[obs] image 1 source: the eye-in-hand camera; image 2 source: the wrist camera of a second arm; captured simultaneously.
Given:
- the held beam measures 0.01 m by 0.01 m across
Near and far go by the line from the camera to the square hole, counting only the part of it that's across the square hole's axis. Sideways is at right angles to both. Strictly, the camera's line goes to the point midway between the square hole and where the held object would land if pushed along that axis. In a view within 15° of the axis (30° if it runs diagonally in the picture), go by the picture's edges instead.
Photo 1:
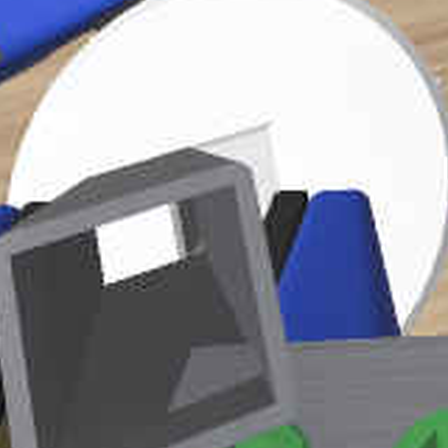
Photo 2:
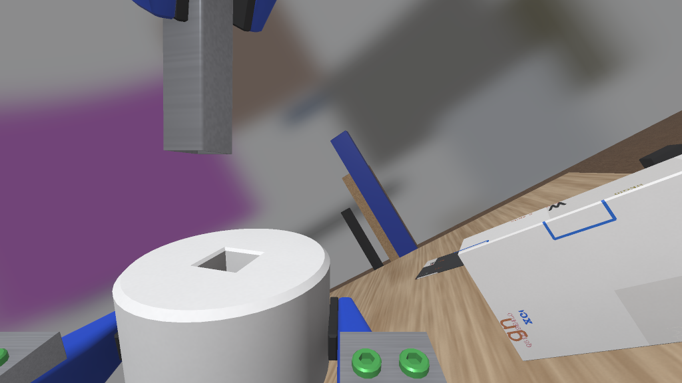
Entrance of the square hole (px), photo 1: (228, 194)
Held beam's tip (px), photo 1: (146, 219)
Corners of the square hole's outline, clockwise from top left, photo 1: (168, 159), (268, 129), (288, 229), (186, 263)
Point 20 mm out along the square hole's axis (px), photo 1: (214, 217)
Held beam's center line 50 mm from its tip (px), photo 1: (145, 277)
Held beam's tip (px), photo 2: (199, 152)
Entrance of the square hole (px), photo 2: (229, 258)
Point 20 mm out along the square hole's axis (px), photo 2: (225, 180)
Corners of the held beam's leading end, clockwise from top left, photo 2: (161, 150), (202, 150), (233, 154), (197, 154)
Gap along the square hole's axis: 0.0269 m
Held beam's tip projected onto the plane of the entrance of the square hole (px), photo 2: (207, 265)
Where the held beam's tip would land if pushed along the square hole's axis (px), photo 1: (177, 188)
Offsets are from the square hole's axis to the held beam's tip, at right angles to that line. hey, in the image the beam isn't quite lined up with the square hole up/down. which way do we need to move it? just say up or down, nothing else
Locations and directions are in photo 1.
down
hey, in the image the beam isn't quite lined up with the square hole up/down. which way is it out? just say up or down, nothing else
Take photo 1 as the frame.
up
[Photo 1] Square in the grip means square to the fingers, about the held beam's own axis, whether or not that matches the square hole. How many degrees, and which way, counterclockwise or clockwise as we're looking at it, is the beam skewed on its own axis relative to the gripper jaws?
14.6 degrees counterclockwise
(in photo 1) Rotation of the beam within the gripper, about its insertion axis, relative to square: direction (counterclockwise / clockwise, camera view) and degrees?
counterclockwise, 14.6°
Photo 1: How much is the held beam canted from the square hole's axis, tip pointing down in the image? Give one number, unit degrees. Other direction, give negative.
3.2
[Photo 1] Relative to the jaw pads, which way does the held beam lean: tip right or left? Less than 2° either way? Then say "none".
Left
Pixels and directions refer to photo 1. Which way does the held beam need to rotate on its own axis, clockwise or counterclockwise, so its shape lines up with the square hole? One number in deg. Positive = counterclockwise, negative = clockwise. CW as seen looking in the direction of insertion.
-0.1
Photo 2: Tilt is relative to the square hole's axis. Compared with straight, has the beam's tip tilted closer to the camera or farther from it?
Closer to the camera.
